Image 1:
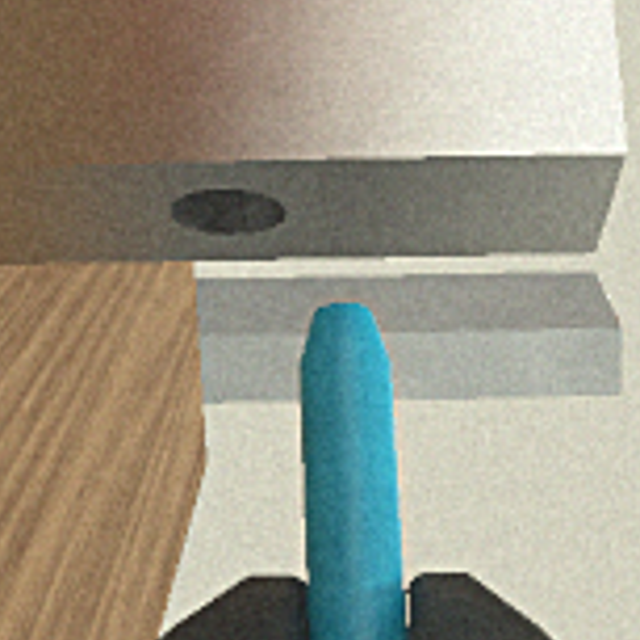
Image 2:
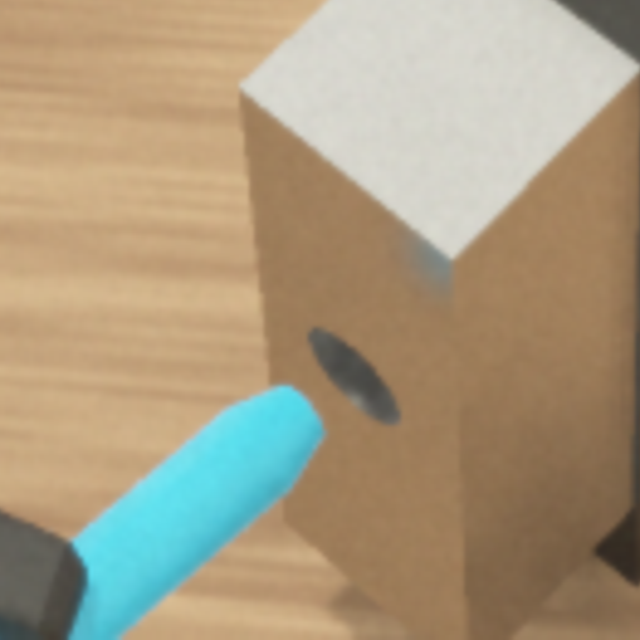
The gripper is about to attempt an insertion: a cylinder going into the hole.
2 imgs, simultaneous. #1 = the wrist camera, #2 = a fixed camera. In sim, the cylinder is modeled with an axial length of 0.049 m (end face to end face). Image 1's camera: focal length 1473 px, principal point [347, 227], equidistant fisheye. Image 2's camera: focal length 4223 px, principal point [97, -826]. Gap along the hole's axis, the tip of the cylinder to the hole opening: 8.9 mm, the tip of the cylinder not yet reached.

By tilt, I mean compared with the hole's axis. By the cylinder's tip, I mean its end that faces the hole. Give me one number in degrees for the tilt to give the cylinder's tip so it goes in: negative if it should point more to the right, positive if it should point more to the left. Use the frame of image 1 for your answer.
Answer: -2°
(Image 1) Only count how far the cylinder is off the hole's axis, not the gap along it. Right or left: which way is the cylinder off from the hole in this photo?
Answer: It's off to the right.
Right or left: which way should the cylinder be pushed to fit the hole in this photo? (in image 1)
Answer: It should be pushed to the left.
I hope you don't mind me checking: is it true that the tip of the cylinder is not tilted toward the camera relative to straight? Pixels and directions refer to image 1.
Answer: Yes
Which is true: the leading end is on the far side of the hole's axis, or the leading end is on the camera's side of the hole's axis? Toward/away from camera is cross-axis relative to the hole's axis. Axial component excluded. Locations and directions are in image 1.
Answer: far side
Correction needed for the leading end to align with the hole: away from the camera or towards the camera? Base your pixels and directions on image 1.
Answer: towards
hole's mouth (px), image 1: [227, 212]
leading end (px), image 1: [342, 314]
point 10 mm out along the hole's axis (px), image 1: [224, 318]
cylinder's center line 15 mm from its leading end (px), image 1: [350, 476]
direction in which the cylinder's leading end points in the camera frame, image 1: [-0.05, -0.90, 0.44]
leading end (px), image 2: [301, 411]
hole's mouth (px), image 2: [354, 376]
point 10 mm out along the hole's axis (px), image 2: [274, 457]
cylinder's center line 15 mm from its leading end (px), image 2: [167, 527]
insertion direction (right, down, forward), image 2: [0.70, -0.55, 0.45]
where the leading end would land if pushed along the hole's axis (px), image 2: [374, 338]
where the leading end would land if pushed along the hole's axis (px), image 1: [341, 222]
